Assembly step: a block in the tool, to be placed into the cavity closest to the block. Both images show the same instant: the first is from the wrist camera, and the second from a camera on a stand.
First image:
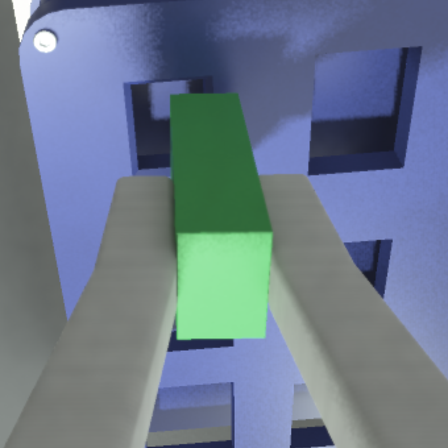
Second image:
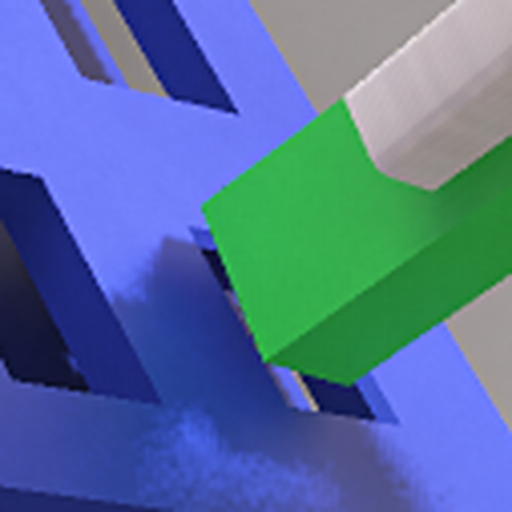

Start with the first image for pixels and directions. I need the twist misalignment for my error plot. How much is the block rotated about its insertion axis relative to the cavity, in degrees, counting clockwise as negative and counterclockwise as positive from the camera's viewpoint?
-3°

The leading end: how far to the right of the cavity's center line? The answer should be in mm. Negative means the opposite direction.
6

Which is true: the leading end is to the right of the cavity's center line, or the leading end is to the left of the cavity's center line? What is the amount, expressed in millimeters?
Right, 6 mm

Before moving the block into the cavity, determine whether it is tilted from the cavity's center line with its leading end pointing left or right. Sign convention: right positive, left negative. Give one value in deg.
2

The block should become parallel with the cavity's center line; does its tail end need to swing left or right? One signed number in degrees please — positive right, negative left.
2
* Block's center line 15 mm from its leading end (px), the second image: (385, 214)

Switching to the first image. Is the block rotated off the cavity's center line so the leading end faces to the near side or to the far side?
Far side

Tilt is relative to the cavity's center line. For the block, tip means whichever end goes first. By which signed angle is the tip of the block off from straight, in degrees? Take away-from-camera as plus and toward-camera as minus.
+6°
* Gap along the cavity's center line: 3 mm
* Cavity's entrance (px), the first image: (171, 129)
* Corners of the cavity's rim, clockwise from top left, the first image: (130, 87), (206, 82), (208, 168), (138, 173)
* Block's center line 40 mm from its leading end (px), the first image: (219, 261)
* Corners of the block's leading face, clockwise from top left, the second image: (198, 206), (282, 232), (347, 387), (262, 362)
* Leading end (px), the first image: (203, 136)
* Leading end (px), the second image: (272, 296)
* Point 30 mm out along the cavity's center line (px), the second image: (501, 134)
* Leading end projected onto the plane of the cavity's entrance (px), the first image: (201, 128)
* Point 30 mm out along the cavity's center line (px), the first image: (183, 226)
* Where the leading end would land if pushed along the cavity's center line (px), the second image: (252, 315)
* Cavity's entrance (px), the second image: (293, 325)
